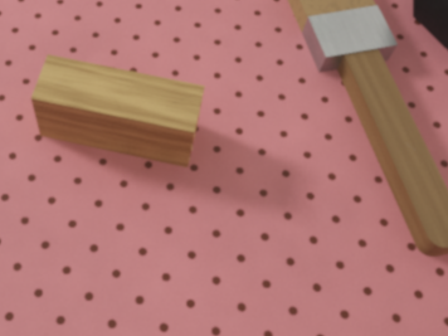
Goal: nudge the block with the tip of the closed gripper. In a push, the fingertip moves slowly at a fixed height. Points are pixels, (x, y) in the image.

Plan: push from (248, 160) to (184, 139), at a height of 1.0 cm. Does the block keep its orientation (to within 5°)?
Yes.
